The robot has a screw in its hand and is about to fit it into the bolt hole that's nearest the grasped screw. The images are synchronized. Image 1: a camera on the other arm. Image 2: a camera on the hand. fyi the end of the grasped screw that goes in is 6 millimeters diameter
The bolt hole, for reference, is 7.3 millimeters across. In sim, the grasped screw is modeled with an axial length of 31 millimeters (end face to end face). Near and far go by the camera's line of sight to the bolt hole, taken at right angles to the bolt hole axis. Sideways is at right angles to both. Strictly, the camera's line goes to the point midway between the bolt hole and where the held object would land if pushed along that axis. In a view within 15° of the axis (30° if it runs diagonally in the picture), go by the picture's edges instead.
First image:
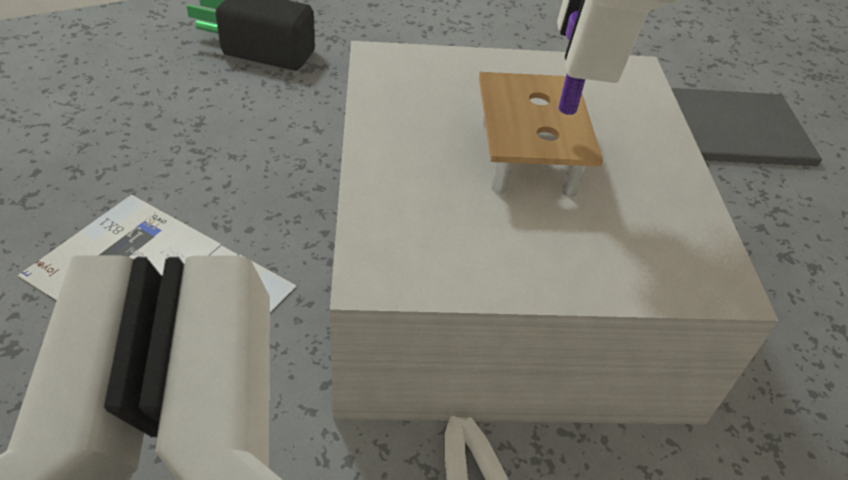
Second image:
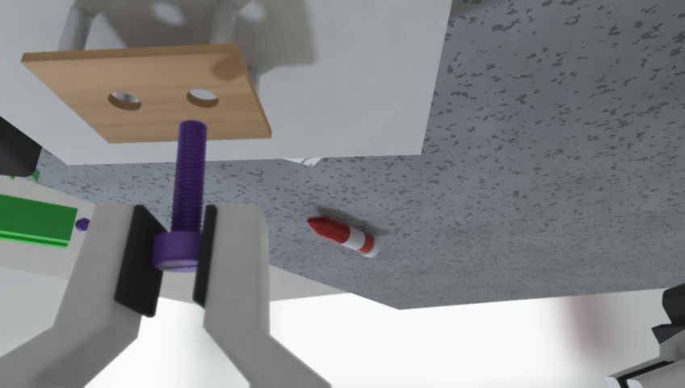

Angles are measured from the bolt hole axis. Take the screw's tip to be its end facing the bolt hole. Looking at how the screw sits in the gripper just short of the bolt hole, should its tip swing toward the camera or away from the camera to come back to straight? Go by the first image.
Its tip should swing 3.7° toward the camera.
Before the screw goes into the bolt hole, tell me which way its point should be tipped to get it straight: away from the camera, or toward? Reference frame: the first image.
Toward
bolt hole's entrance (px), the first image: (548,133)
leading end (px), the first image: (567,109)
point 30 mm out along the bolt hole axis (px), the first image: (569,48)
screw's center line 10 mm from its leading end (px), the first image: (574,82)
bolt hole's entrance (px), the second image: (202,98)
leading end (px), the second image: (193,126)
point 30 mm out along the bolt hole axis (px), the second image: (185,220)
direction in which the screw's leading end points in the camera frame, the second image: [-0.06, -0.93, 0.37]
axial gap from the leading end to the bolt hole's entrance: 9.9 mm
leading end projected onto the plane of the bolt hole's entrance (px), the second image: (199,88)
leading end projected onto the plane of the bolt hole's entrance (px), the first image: (560,135)
